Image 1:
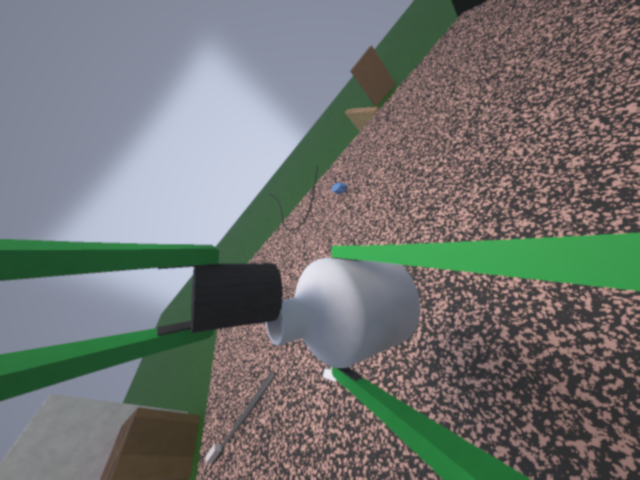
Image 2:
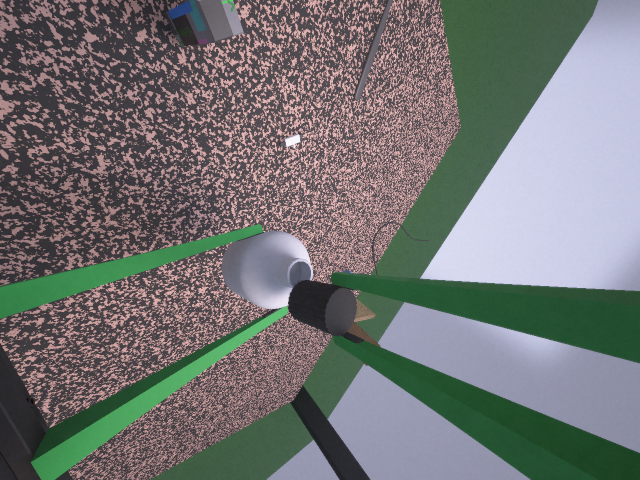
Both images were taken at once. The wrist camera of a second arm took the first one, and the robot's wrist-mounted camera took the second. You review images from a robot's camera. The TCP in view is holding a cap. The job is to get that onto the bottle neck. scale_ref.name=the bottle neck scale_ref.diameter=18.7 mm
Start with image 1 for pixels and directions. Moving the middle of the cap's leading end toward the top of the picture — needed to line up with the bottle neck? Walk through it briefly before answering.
Leading end at [272, 291], bottle neck at [273, 323]
Gap along the axis ≈ 1.9 mm
Pushed straight on, it lands at [276, 290]
Its miss has a component of 31.4 px toward the top of the picture
Scale that way ≈ 2.35 px/mm
Offset = 31.4 / 2.35 = 13.4 mm
=> No
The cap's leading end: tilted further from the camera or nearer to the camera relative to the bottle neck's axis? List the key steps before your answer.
If it were straight, the cap would be seen about 66° from end-on
It's seen about 71° from end-on
Its rear end leans 71 - 66 = 5° further from the camera, so its leading end points nearer to the camera
=> Nearer
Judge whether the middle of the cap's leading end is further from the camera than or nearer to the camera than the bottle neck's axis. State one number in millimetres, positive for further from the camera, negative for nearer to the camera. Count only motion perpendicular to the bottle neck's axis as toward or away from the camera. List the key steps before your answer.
Image 1: leading end at [272, 291], bottle neck at [273, 323]
Image 2: leading end at [304, 300], bottle neck at [300, 274]
Let g be the gap along the axis, d the offset away from image 1's camera, and s the offset downward in image 1
s ≈ -13.3 mm
In image 1 it looks -1.7 mm out along the axis: 0.92 g + 0.39 d + 0.03 s = -1.7
In image 2 it looks 14.6 mm across the axis (down is positive): -0.77 d - 0.64 s = 14.6
Solving: g = 1.9 mm, d = -7.9 mm
=> -7.9
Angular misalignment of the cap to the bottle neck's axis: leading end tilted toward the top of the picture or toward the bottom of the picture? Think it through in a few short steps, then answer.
Leading end at [272, 291]
20 mm back along its center line: [222, 295]
If it were straight, that would be at [223, 298]
The difference has a component of 3.8 px toward the top of the picture
At about 2.68 px/mm, that's 3.8 / 2.68 = 1.4 mm
Its rear end leans asin(1.4 / 20) = 4° that way, so its leading end points toward the bottom of the picture
=> Down
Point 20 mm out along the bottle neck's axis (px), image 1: [226, 334]
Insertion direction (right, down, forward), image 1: [0.81, 0.00, 0.59]
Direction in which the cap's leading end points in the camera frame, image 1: [0.86, 0.04, 0.51]
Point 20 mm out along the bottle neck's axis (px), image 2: [320, 277]
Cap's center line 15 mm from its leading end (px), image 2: [321, 305]
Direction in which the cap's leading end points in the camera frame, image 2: [-0.68, 0.00, 0.73]
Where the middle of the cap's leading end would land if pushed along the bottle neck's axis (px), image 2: [302, 299]
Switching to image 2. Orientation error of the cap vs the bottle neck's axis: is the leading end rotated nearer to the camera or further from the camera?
Nearer
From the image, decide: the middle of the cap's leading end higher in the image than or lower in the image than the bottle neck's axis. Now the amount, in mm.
Lower, 14.0 mm
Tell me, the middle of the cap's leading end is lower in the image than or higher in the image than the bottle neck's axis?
Lower
